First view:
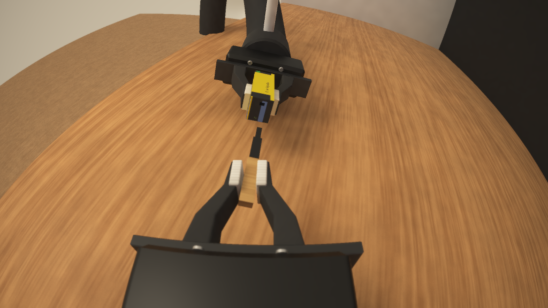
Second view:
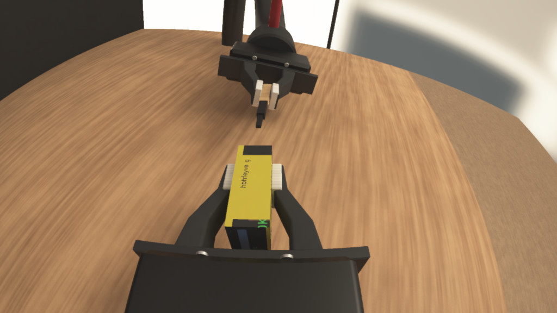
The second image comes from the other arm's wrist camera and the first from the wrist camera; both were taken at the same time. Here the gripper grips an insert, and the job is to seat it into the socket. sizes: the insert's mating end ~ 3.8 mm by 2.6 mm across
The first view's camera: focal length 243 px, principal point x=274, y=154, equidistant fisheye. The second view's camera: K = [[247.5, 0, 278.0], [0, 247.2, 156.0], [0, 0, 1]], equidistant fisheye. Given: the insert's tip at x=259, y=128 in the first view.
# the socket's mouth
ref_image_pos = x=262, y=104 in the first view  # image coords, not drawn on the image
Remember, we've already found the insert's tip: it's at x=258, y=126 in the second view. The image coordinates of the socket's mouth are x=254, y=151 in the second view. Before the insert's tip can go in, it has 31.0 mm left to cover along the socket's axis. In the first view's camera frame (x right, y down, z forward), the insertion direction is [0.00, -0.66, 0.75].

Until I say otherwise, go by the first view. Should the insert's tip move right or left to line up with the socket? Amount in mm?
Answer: 0.6 mm right

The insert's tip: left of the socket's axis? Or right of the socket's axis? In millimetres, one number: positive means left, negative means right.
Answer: 0.6

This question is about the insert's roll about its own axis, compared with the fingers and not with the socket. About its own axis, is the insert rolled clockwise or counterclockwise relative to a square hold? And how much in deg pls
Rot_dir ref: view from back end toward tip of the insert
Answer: Hard to tell from this view: probably between 49° clockwise and 0°. A closer look or another angle would help.

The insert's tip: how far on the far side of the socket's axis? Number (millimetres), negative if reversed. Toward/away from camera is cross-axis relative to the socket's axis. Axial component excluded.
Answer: 3.0

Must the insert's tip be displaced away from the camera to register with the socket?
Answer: No

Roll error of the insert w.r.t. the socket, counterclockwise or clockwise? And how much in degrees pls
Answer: Unclear from this view: probably between 25° clockwise and 24° counterclockwise. I'd look again from closer, or from another side.

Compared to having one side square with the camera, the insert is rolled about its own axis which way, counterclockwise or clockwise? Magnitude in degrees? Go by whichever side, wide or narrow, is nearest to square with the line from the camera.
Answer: Can't tell exactly from this view: somewhere between 31° clockwise and 27° counterclockwise. A closer look or another angle would help.
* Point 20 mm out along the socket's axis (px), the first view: x=261, y=117
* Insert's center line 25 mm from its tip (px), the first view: x=255, y=150
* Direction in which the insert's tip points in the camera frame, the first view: [0.06, -0.66, 0.75]
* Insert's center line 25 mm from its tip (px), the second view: x=262, y=109
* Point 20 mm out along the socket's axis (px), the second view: x=256, y=132
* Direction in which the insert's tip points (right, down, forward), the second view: [-0.06, 0.65, -0.75]
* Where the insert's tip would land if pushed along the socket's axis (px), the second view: x=255, y=155
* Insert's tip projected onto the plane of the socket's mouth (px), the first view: x=261, y=107
